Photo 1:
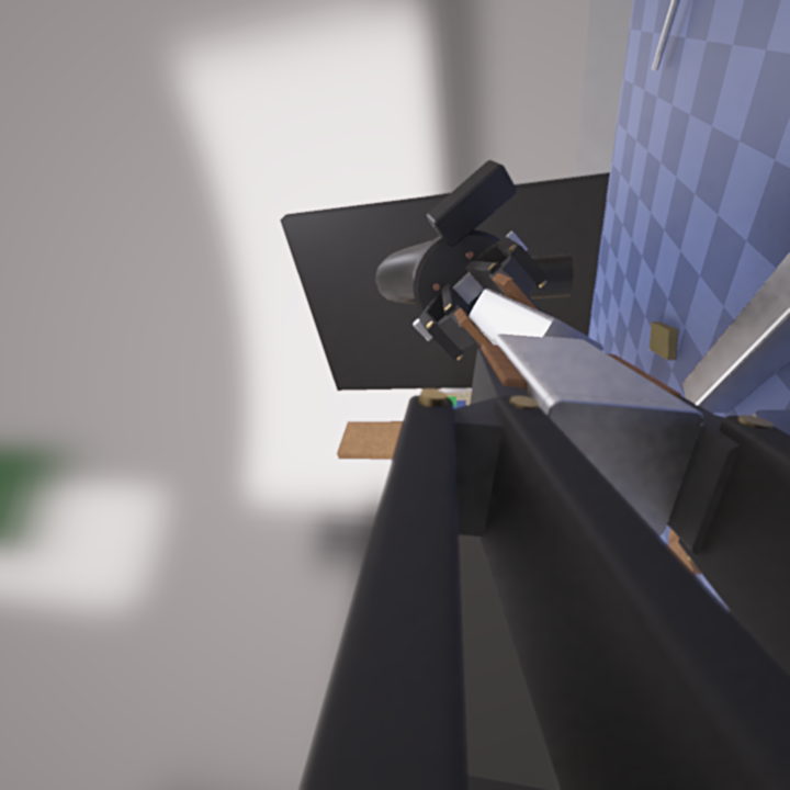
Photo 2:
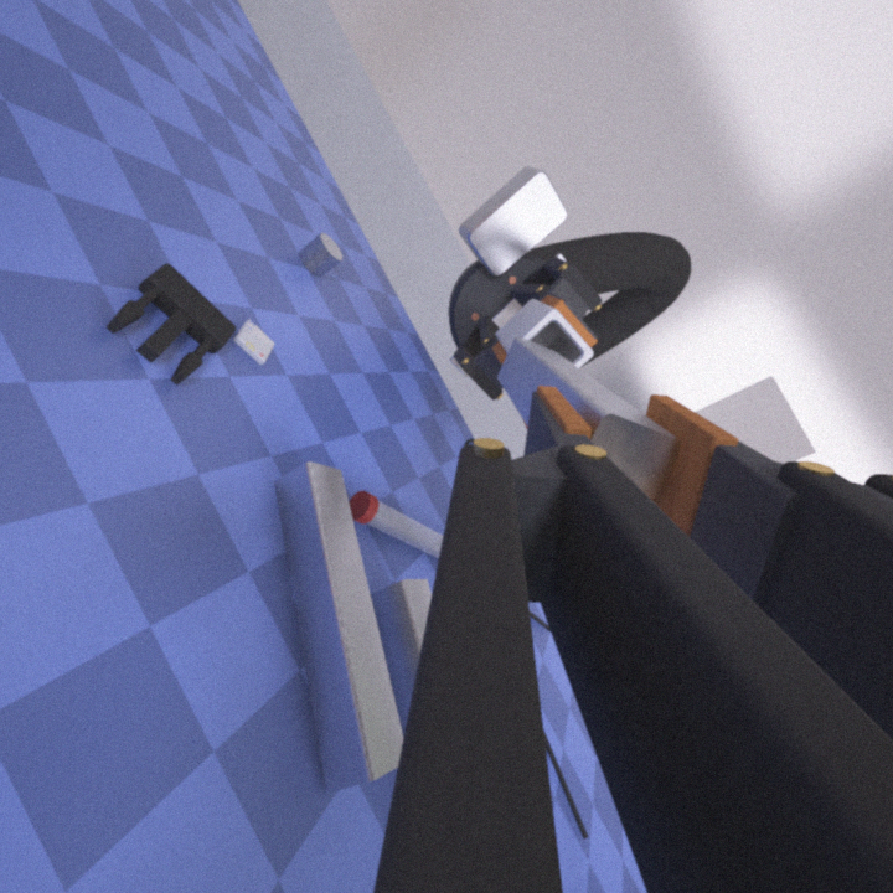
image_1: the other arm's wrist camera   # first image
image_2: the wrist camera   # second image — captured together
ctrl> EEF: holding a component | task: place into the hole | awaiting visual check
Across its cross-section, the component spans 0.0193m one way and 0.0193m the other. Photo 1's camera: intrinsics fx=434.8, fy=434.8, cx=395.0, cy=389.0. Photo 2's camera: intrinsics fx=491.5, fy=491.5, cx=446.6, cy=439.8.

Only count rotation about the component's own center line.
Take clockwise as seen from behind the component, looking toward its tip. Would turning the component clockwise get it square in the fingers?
no
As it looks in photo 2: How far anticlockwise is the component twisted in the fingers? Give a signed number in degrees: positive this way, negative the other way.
-18
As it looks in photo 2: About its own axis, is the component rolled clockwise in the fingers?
yes
